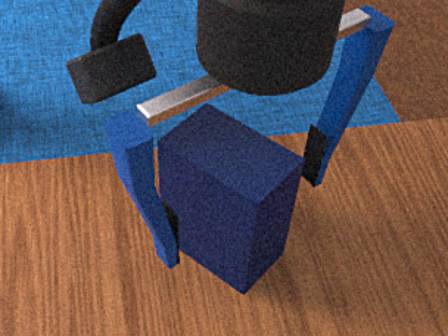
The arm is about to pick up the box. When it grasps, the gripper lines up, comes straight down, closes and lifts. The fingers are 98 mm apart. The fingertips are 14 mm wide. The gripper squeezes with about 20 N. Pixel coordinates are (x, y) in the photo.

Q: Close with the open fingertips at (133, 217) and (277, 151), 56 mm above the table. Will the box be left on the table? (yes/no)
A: no
